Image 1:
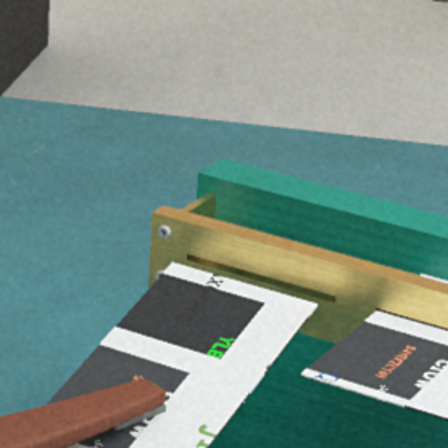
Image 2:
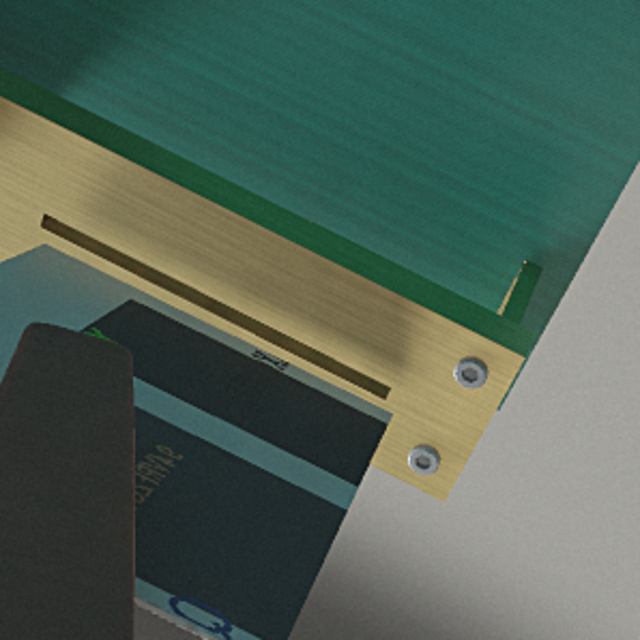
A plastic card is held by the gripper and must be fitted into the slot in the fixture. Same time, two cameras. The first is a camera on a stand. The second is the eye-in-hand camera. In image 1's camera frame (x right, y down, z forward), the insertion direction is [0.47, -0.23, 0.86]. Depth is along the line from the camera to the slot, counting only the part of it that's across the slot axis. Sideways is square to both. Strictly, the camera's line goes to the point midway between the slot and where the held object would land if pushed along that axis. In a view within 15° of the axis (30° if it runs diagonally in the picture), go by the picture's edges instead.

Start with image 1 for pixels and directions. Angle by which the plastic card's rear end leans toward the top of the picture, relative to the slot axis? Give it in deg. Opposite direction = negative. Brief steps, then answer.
Tip at (243, 283)
50 mm back along its center line: (162, 381)
If it were straight, that would be at (161, 340)
The difference has a component of 34.4 px toward the bottom of the picture
At about 3.33 px/mm, that's 34.4 / 3.33 = 10.3 mm
Its rear end leans asin(10.3 / 50) = 12° that way, so its tip points toward the top of the picture
Final answer: -12
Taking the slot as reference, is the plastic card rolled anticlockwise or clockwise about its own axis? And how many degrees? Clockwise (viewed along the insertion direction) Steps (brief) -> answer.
Across its tip, its midline runs from (176, 264) to (313, 303)
Matched to the slot, that would run from (176, 263) to (313, 304)
So it's rolled about 1° anticlockwise
Final answer: Anticlockwise, 1°
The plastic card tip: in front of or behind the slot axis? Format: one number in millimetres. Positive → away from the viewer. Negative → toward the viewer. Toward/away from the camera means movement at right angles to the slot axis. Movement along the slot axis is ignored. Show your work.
Image 1: tip at (243, 283), slot at (259, 277)
Image 2: tip at (217, 330), slot at (213, 306)
Let g be the gap along the axis, d the offset away from image 1's camera, and s the offset downward in image 1
s ≈ -1.5 mm
In image 1 it looks 5.3 mm out along the axis: 0.59 g + 0.81 d = 5.3
In image 2 it looks 2.3 mm out along the axis: 0.55 g - 0.71 d - 0.43 s = 2.3
Solving: g = 5.9 mm, d = 2.2 mm
Final answer: +2.2
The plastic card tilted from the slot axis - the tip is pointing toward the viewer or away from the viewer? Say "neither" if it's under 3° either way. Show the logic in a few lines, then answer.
Tip at (243, 283)
50 mm back along its center line: (162, 381)
If it were straight, that would be at (161, 340)
The difference has a component of 27.6 px away from the viewer
At about 2.57 px/mm, that's 27.6 / 2.57 = 10.7 mm
Its rear end leans asin(10.7 / 50) = 12° that way, so its tip points toward the viewer
Final answer: Toward
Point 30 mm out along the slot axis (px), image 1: (213, 310)
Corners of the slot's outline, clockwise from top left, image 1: (187, 253), (336, 296), (335, 303), (186, 260)
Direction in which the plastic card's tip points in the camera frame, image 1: [0.47, -0.50, 0.73]
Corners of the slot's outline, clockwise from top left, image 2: (44, 213), (391, 387), (385, 400), (40, 226)
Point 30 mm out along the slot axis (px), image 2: (132, 408)
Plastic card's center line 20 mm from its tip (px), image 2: (181, 361)
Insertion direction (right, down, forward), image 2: [0.30, -0.49, 0.82]
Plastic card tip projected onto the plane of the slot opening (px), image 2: (231, 311)
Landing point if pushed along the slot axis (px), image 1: (252, 277)
